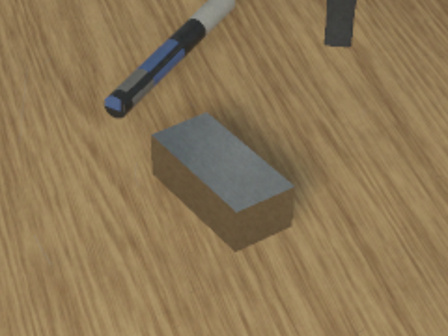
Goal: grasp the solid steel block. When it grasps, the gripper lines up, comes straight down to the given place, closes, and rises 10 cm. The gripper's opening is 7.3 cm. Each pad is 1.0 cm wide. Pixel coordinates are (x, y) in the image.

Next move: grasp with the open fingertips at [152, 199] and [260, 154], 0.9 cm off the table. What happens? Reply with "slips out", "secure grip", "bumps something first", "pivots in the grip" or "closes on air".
secure grip
